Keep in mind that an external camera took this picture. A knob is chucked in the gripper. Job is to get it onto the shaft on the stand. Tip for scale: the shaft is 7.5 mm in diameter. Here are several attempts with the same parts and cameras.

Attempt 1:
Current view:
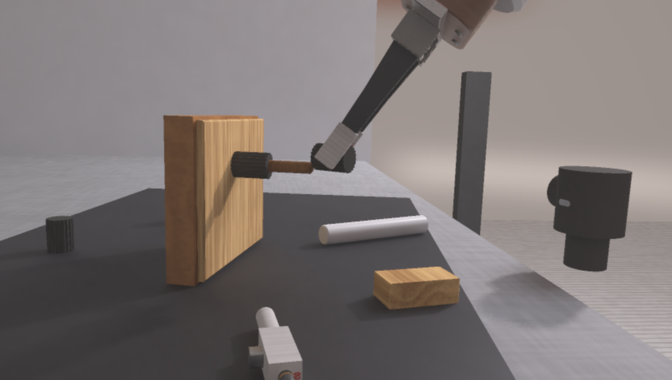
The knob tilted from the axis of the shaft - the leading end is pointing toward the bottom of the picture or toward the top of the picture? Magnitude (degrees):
Up, 2 deg
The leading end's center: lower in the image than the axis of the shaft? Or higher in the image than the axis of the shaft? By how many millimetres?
Higher, 7.2 mm
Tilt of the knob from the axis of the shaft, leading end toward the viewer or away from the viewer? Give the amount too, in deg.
Away, 20 deg
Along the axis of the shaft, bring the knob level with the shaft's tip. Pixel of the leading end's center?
(312, 156)
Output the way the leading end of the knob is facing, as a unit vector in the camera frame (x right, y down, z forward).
[-0.87, -0.11, 0.49]
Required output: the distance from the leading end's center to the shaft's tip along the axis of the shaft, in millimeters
3.0 mm

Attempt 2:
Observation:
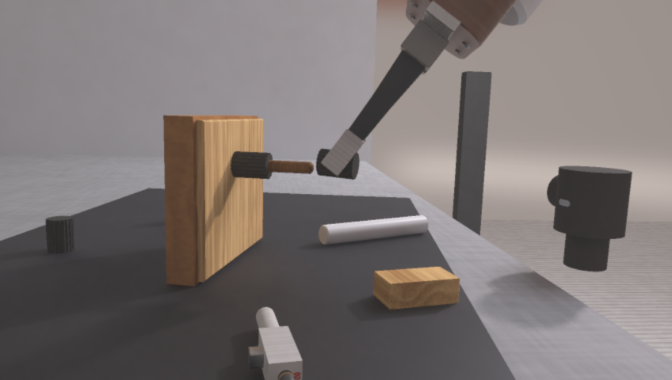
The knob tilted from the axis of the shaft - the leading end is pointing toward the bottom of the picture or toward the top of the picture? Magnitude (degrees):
Up, 4 deg
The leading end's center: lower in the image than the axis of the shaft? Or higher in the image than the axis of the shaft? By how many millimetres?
Higher, 4.0 mm
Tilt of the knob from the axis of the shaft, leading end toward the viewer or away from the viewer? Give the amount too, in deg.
Away, 8 deg
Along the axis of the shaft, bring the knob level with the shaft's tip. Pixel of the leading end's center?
(312, 161)
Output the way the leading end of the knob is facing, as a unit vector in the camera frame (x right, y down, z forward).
[-0.95, -0.13, 0.29]
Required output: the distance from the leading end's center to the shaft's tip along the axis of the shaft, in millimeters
4.9 mm

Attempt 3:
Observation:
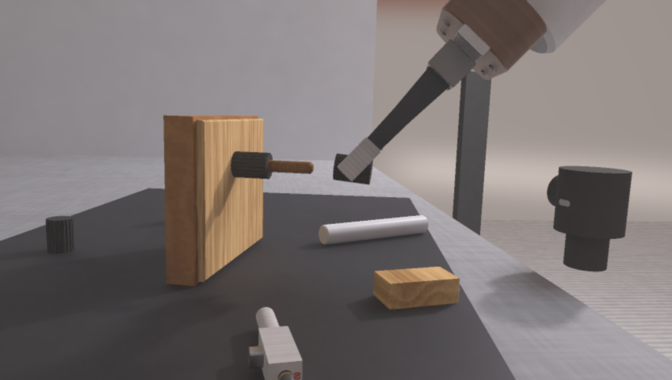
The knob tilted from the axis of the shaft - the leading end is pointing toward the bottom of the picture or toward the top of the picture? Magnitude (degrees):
Up, 5 deg
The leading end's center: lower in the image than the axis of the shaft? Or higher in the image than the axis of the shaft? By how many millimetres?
Higher, 1.5 mm
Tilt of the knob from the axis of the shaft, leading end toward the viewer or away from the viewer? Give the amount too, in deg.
Toward, 2 deg
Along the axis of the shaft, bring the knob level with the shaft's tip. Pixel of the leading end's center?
(314, 165)
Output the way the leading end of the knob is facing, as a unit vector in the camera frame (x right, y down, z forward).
[-0.98, -0.14, 0.12]
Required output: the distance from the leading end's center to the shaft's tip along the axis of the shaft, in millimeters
13.3 mm

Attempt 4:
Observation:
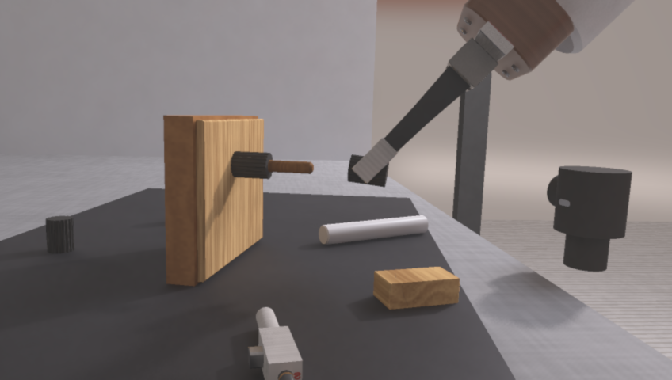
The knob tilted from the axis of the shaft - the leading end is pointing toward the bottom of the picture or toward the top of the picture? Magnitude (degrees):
Up, 6 deg
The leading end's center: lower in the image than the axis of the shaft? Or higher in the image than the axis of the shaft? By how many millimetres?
Higher, 1.1 mm
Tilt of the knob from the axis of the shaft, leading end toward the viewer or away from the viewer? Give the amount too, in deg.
0 deg
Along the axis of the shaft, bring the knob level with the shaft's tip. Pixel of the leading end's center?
(311, 166)
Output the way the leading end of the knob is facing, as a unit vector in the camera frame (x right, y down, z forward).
[-0.98, -0.15, 0.15]
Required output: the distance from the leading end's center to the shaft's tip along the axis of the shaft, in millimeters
23.5 mm

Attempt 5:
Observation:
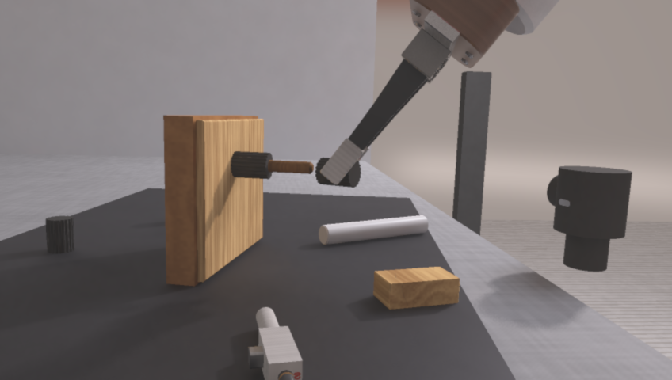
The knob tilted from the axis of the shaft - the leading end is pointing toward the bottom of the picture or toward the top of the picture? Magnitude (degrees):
Up, 2 deg
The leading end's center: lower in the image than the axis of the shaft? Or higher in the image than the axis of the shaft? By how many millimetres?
Lower, 1.5 mm
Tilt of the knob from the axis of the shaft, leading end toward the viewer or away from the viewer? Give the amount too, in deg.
Away, 19 deg
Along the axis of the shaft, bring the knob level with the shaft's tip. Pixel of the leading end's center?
(311, 170)
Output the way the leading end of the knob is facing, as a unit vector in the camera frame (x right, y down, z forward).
[-0.87, -0.09, 0.48]
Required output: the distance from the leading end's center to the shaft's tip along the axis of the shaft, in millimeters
6.4 mm

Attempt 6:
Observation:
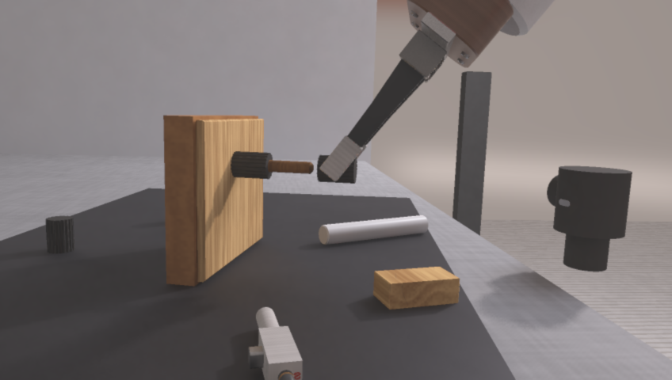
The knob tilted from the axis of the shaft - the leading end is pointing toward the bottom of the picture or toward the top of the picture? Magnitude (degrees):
0 deg
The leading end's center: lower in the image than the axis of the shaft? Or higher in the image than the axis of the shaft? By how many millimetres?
0.0 mm
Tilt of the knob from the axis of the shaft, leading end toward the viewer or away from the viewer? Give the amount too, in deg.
0 deg
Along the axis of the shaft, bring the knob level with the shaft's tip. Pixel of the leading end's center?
(313, 168)
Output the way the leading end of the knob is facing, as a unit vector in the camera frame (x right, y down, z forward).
[-0.99, -0.05, 0.16]
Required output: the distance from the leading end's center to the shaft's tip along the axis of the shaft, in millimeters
4.0 mm

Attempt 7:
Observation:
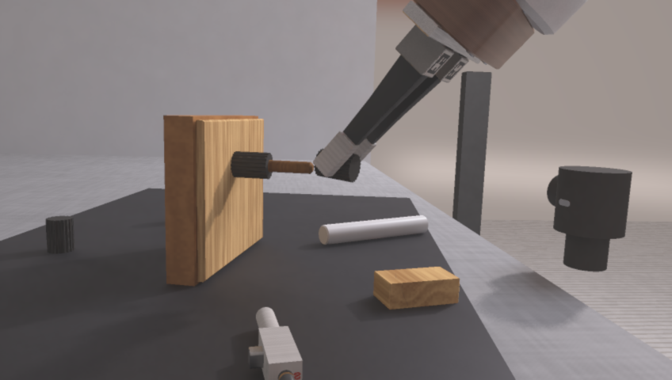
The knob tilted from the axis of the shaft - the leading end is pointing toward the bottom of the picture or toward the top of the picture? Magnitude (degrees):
Up, 7 deg
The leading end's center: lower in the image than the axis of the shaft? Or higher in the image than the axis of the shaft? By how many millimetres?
Higher, 3.7 mm
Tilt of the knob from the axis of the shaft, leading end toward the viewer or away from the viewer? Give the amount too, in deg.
Away, 16 deg
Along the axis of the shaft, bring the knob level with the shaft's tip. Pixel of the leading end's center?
(309, 161)
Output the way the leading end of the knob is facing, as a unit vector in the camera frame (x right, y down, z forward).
[-0.89, -0.18, 0.42]
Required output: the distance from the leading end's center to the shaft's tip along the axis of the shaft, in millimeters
6.7 mm

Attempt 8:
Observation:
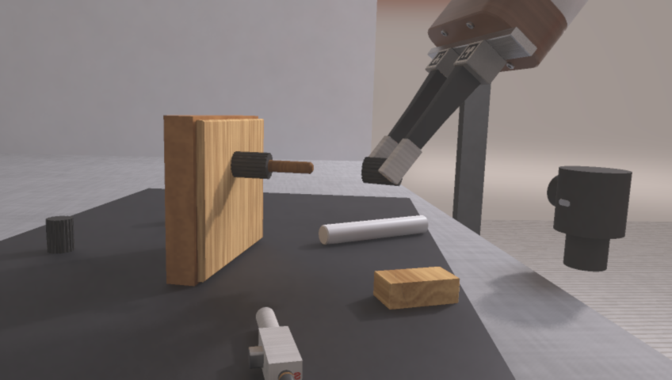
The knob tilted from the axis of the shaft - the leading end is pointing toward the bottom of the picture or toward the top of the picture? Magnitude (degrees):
Up, 2 deg
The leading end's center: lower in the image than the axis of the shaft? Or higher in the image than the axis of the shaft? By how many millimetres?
Higher, 0.4 mm
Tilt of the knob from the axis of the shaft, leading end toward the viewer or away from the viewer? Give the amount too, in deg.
Away, 11 deg
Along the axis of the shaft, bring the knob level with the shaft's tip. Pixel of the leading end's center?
(316, 167)
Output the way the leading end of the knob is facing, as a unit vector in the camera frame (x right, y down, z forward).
[-0.93, -0.09, 0.35]
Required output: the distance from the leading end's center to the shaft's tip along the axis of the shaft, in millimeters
31.2 mm
